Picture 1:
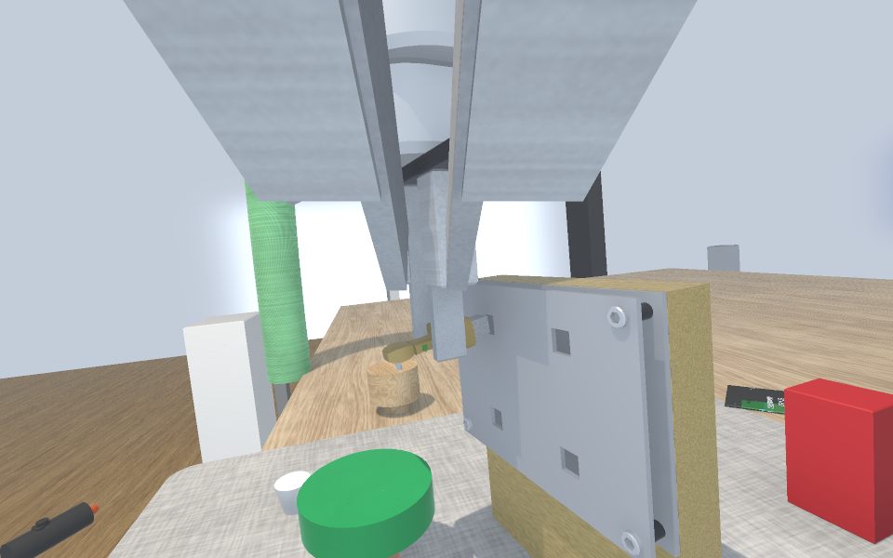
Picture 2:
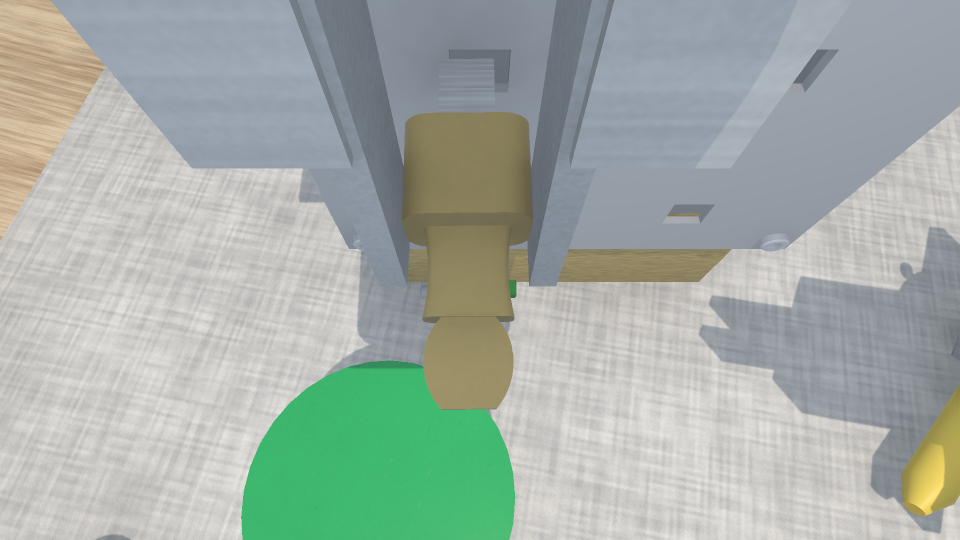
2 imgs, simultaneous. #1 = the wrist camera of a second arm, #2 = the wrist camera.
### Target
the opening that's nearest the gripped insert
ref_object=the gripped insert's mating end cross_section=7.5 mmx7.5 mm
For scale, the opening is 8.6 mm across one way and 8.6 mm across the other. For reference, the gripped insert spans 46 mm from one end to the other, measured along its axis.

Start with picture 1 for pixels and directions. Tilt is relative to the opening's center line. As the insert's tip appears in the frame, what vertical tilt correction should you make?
Tip tilted down

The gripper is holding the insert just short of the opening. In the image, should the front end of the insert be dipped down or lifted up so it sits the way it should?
down

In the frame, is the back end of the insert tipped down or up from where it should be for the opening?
down

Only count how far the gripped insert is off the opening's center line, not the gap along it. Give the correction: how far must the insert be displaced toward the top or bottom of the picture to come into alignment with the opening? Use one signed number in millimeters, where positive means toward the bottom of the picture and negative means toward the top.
+1 mm

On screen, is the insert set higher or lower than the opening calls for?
higher

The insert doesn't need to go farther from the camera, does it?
No, it doesn't.

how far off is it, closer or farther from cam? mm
farther, 2 mm
